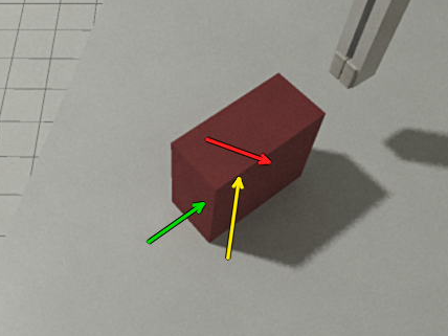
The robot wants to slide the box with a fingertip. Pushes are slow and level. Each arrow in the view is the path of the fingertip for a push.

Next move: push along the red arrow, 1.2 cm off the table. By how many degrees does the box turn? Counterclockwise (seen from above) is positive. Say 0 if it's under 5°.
-35
